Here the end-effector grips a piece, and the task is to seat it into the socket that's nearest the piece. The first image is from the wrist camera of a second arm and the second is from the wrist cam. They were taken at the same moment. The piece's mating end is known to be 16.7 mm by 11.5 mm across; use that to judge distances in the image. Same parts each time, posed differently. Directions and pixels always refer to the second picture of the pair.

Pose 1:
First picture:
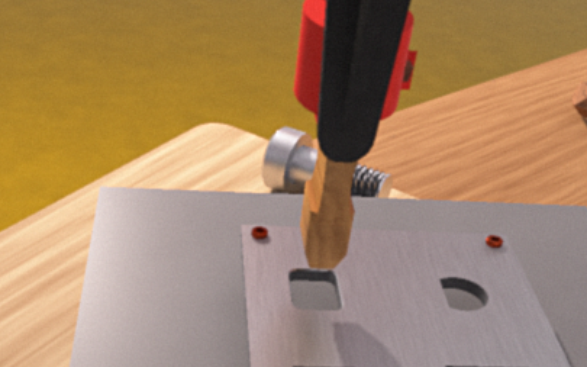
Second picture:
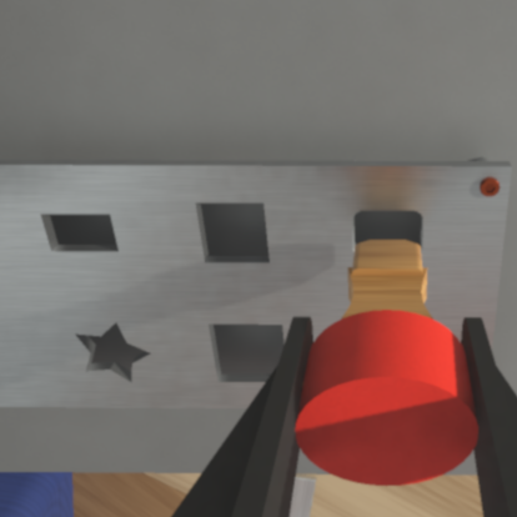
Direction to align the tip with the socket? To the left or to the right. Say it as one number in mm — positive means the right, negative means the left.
0.0

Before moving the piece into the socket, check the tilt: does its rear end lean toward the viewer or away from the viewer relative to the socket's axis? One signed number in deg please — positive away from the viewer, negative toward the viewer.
0
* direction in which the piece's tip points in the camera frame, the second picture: [0.01, -0.48, 0.87]

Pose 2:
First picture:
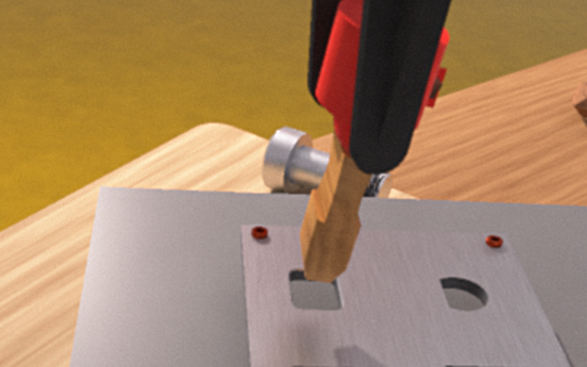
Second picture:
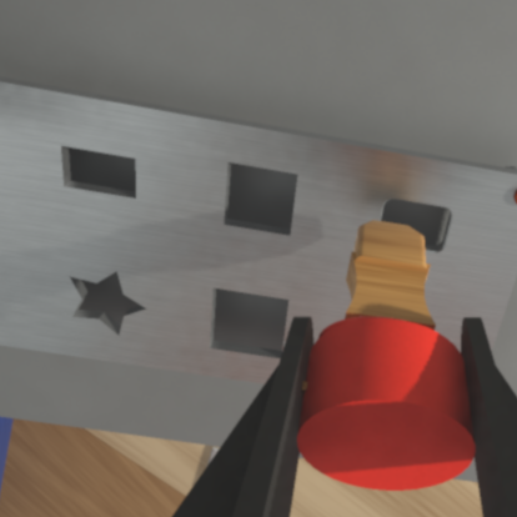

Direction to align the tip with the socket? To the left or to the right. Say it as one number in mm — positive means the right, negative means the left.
7.2

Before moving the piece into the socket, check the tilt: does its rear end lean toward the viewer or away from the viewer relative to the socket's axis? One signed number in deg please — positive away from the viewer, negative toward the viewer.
8
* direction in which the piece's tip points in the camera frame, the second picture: [0.01, -0.60, 0.80]

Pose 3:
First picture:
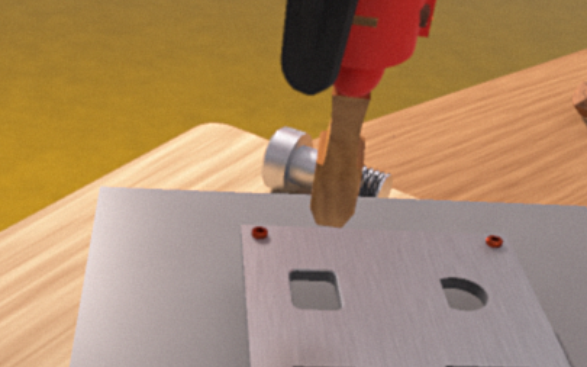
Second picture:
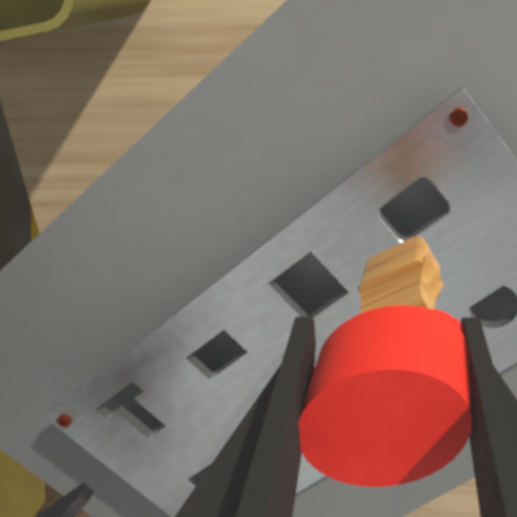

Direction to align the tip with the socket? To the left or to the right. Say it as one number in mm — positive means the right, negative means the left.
2.5

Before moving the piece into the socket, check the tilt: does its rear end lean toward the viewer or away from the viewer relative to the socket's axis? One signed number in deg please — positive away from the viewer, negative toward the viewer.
2
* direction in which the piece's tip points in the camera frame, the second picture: [0.09, -0.46, 0.88]
